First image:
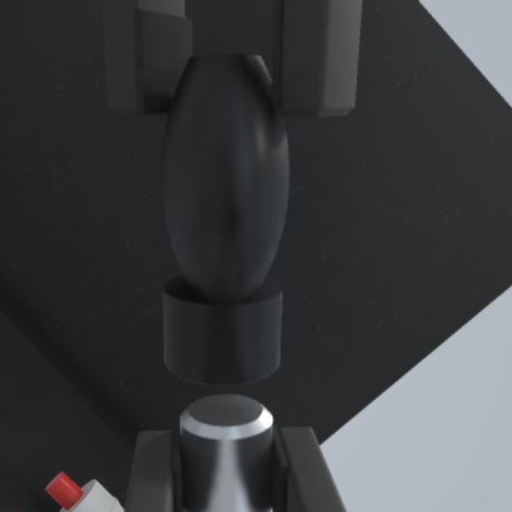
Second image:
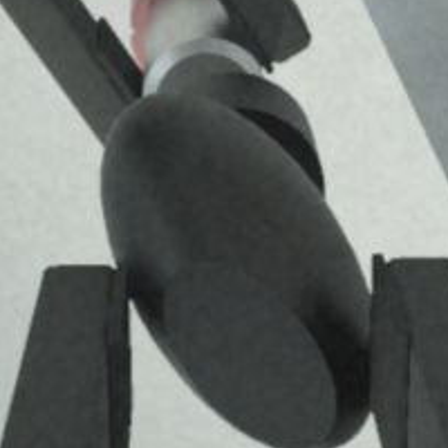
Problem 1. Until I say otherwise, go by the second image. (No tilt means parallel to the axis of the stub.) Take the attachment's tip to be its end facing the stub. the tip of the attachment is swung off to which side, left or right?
right
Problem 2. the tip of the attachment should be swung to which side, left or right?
left
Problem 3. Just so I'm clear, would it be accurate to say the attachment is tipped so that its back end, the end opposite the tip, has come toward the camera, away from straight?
Yes
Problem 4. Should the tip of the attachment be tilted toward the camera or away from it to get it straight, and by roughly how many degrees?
Toward the camera, 1.6°
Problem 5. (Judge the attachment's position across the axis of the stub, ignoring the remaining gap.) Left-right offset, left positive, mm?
-3.0 mm
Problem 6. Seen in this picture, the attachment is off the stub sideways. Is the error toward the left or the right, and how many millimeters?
Toward the right, 3.0 mm
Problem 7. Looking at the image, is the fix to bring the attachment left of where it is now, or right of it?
The fix is to bring it left.
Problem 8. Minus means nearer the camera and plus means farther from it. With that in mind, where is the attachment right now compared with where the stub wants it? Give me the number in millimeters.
+5.6 mm
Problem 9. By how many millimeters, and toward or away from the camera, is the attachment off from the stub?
5.6 mm away from the camera.
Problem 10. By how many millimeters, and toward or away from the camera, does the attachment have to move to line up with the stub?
5.6 mm toward the camera.
